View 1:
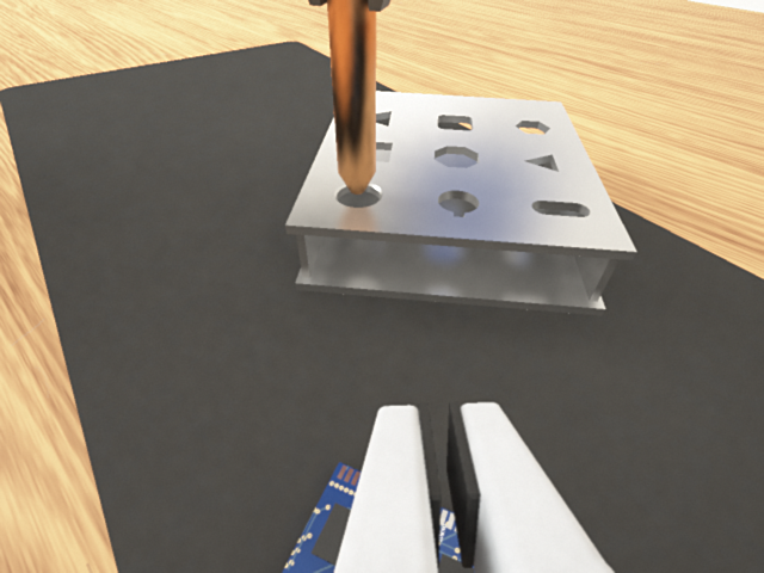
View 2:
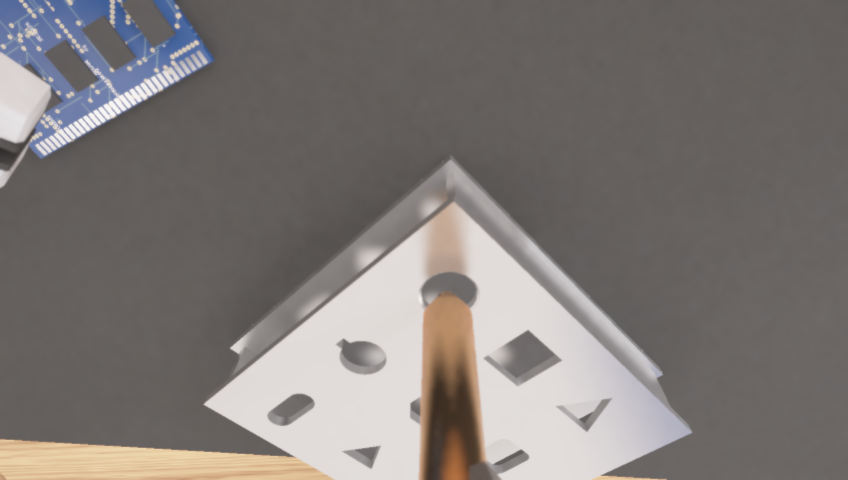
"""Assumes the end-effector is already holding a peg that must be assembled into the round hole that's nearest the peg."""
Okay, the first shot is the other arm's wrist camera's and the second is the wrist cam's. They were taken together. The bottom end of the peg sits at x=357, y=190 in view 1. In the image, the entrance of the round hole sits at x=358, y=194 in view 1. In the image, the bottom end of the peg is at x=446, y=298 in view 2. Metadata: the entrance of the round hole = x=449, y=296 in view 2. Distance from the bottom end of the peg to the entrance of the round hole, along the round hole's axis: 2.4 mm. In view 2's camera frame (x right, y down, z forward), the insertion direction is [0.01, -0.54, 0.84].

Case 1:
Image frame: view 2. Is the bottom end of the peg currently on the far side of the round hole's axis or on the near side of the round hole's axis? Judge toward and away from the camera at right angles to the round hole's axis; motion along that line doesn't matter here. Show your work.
View 2: leading end at x=446, y=298, round hole at x=449, y=296
View 1: leading end at x=357, y=190, round hole at x=358, y=194
Let g be the gap along the axis, d the offset away from view 2's camera, and s the offset to the right in view 2
s ≈ -0.7 mm
In view 2 it looks 0.6 mm out along the axis: 0.63 g + 0.78 d = 0.6
In view 1 it looks -0.4 mm across the axis (right is positive): 0.76 d - 0.65 s = -0.4
Solving: g = 2.3 mm, d = -1.1 mm
So: Near side
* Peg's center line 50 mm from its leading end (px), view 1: x=352, y=37
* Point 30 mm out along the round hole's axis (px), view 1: x=356, y=113
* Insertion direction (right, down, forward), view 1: [-0.02, 0.72, 0.69]
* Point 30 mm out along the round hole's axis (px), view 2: x=452, y=374
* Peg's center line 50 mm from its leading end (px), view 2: x=452, y=455
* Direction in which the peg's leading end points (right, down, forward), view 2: [0.01, -0.54, 0.84]
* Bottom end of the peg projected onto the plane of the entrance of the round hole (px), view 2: x=446, y=293
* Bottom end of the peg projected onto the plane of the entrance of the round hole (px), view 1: x=357, y=196
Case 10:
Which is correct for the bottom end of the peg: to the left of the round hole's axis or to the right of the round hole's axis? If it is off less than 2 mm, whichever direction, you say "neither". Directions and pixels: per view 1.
neither
